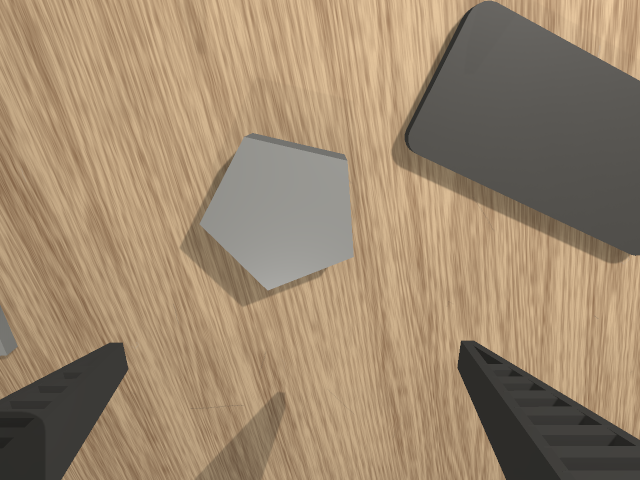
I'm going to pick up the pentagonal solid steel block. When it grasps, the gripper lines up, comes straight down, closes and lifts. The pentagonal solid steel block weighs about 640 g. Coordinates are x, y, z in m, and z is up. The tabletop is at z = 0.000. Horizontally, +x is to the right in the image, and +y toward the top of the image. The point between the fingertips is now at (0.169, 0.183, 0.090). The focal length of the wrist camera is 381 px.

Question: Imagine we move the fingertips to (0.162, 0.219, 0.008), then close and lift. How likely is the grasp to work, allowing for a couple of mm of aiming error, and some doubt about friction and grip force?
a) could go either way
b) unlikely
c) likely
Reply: a
